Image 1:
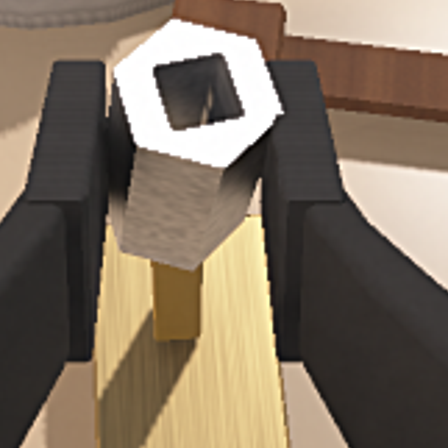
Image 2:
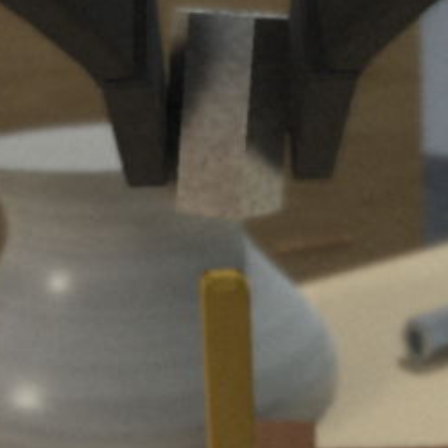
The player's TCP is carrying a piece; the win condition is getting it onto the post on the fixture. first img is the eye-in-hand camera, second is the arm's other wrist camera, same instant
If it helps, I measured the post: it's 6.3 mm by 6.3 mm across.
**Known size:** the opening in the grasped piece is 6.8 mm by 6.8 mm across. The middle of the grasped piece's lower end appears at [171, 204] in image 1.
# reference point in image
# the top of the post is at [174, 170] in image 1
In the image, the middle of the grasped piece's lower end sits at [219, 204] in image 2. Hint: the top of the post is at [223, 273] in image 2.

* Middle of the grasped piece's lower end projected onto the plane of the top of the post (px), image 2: [223, 296]
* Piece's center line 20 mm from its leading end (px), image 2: [231, 38]
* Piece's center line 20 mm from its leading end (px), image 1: [193, 108]
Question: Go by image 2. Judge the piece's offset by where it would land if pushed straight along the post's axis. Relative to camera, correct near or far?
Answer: Far
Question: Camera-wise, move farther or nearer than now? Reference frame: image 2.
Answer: Farther
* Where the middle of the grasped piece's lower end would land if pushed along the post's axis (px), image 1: [172, 254]
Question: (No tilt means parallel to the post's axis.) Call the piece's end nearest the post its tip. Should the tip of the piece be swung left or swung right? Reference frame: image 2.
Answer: It should be swung right.
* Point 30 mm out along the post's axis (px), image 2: [214, 48]
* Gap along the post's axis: 12 mm
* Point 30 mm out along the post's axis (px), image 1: [172, 16]
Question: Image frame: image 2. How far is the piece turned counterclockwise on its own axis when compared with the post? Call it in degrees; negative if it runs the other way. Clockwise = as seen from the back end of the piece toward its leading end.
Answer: 12.7
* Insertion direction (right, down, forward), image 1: [0.00, 0.56, 0.83]
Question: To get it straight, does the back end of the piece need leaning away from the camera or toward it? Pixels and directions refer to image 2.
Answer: Away from the camera
